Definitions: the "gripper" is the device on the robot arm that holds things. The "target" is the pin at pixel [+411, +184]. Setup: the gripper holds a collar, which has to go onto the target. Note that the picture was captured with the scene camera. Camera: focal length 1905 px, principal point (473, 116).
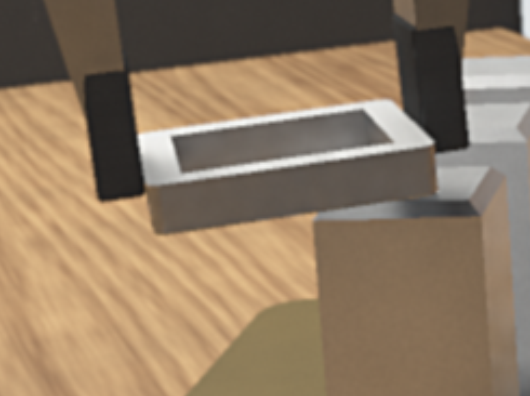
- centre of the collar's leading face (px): (283, 186)
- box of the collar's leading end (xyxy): [142, 143, 441, 238]
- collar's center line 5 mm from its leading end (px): (279, 151)
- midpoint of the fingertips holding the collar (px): (281, 164)
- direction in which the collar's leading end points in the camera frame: [0.10, 0.98, 0.19]
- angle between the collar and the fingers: 0.0°
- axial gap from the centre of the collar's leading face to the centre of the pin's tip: 4 mm
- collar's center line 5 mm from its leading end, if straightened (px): (280, 151)
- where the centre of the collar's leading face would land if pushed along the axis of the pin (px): (286, 215)
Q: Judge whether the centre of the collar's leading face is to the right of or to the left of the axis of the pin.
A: left
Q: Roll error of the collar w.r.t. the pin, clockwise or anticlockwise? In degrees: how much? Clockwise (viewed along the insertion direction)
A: anticlockwise, 21.1°
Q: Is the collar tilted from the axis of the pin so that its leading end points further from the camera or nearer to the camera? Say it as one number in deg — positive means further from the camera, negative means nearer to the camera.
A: -0.5
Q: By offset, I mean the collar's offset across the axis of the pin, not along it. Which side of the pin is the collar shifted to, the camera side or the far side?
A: The camera side, 13 mm.
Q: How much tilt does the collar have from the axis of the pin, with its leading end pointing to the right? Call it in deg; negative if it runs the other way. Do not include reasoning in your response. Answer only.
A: 2.3
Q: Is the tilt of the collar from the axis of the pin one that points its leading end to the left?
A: no
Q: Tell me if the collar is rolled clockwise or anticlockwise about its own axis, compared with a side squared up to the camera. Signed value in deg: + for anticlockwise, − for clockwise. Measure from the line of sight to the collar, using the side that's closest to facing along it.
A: 4.8
